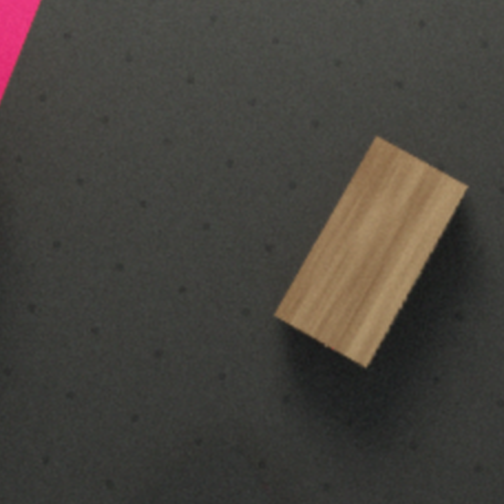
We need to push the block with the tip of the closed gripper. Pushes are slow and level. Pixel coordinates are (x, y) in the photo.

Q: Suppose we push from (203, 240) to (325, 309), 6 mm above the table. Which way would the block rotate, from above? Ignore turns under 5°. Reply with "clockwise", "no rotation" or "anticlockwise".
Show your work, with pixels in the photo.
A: In the photo, it goes mostly right.
The center of mass is at (371, 253).
The push's line passes below the center of mass.
Pushing right, below the center of mass, turns it counterclockwise.
Answer: anticlockwise
